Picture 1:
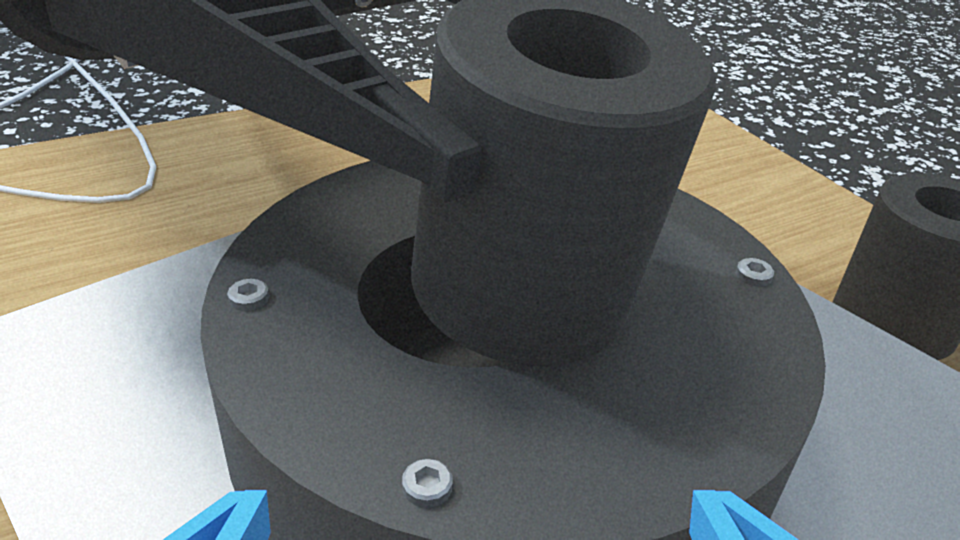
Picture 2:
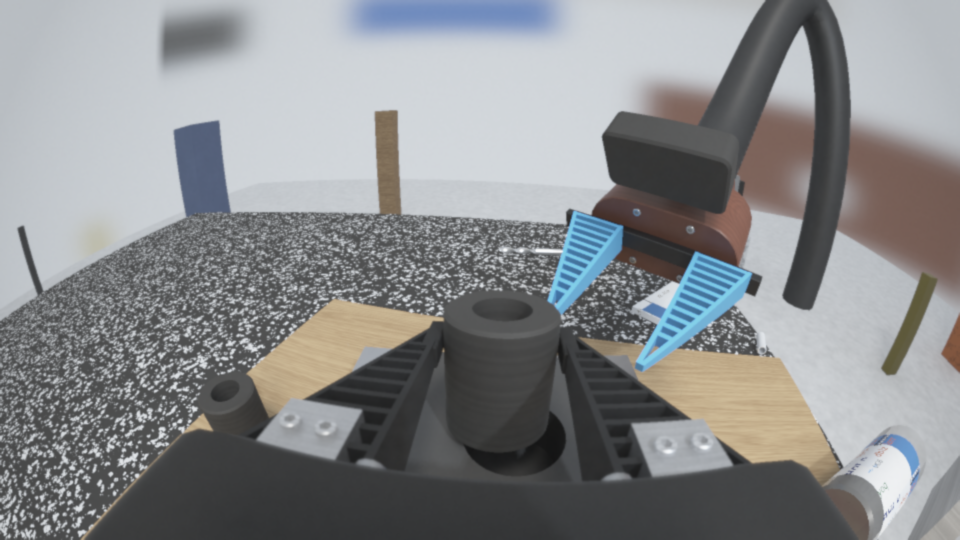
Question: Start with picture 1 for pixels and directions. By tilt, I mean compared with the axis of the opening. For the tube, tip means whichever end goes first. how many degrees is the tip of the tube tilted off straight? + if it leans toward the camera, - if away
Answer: -6°

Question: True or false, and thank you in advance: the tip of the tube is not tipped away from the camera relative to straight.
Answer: False

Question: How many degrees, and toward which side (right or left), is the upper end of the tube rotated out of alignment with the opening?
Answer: 5° to the right

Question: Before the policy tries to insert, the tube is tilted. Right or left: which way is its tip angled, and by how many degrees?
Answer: Left, 5 degrees

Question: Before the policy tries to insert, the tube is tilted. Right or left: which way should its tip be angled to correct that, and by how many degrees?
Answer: Right, 5 degrees

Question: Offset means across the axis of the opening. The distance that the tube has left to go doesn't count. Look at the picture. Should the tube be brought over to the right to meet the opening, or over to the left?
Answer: left

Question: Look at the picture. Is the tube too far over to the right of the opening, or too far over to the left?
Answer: right

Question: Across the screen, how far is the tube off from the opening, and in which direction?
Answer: 9.2 mm to the right
